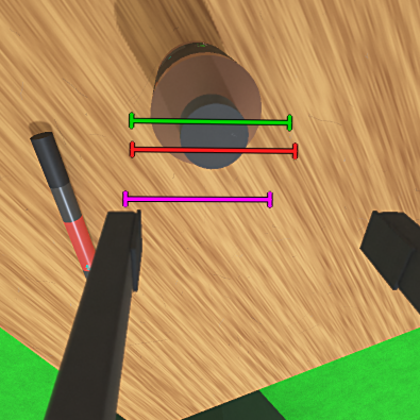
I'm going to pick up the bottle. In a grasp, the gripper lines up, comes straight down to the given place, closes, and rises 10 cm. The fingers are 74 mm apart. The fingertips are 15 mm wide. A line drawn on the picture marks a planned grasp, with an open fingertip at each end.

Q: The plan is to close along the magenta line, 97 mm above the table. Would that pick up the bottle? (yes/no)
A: no
